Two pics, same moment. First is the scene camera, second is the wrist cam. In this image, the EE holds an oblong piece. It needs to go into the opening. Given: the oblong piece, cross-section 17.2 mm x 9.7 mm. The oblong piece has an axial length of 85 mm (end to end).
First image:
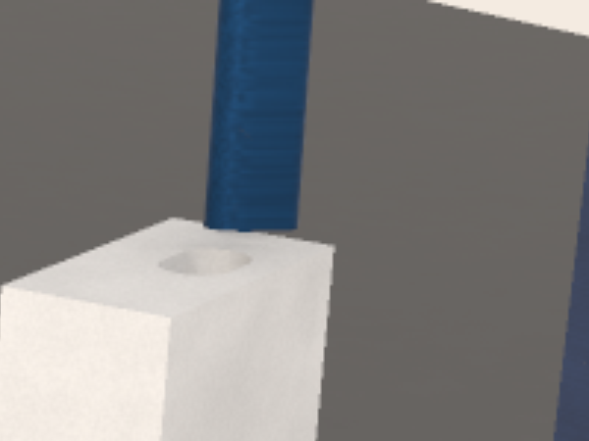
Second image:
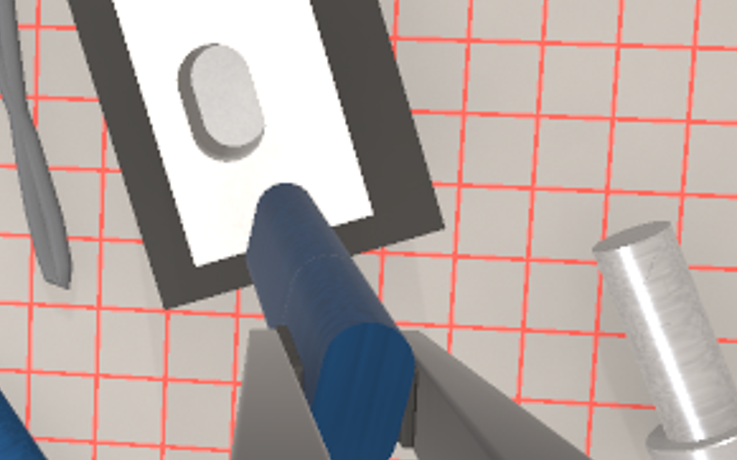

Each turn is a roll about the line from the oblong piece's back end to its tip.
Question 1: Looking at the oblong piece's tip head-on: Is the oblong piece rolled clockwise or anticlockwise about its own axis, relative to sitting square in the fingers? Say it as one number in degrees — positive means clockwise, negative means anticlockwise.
-10.9
